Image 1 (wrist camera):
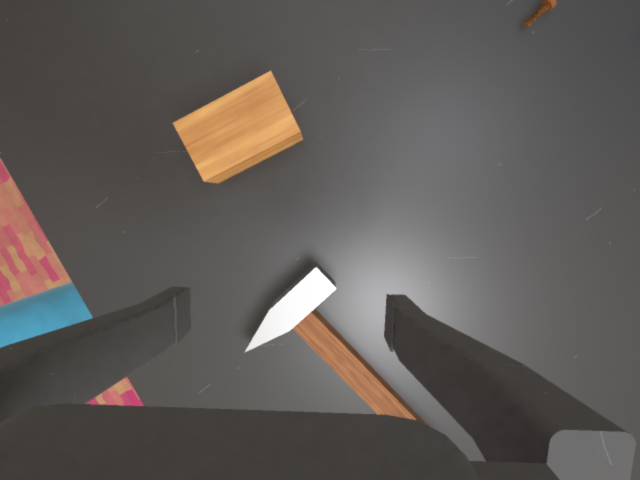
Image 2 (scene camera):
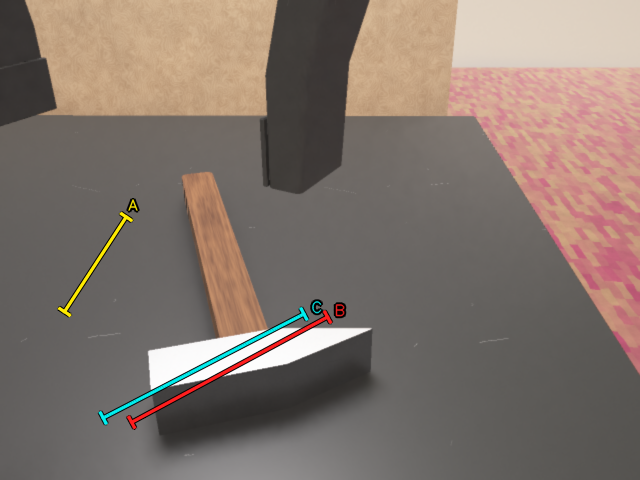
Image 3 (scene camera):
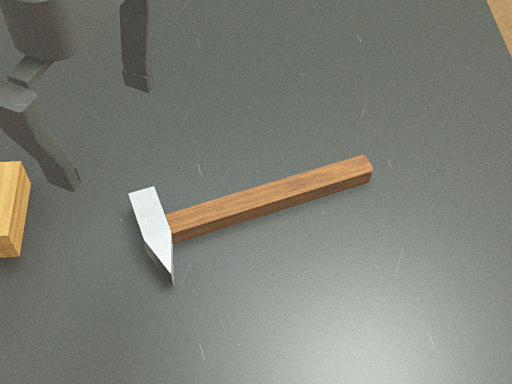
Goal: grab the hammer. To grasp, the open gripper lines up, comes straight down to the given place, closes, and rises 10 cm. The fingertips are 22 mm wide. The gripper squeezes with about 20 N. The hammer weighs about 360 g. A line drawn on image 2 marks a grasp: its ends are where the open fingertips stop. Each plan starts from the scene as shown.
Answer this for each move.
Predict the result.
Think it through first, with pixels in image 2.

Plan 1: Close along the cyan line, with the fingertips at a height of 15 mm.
Open fingertips: (103, 417) and (303, 314)
Way in: clear.
The fingers overlap it by 9 mm from their tips.
Width at the pads: 64 mm
Once gripped, the pads press on it about 10° from head-on.
Weight: about 360 g
Center of mass: (241, 354), 13 mm horizontally from the middle of where it's gripped
The pads can hold that.
Answer: It's held firmly, and lifts cleanly.

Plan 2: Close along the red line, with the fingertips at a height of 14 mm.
Open fingertips: (131, 422) and (327, 317)
Way in: clear.
The fingers overlap it by 9 mm from their tips.
Width at the pads: 68 mm
Once gripped, the pads press on it about 15° from head-on.
Weight: about 360 g
Center of mass: (241, 354), 13 mm horizontally from the middle of where it's gripped
The pads can hold that.
Answer: It's held firmly, and lifts cleanly.
